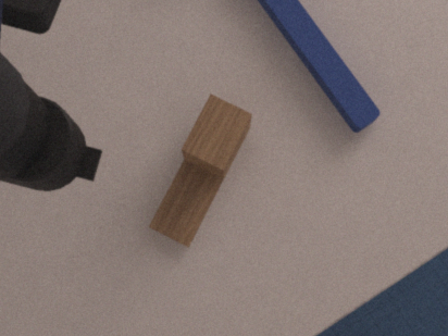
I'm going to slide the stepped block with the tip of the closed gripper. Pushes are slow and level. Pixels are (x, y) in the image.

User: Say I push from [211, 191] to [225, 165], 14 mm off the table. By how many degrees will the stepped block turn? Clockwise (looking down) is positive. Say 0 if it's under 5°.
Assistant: -12
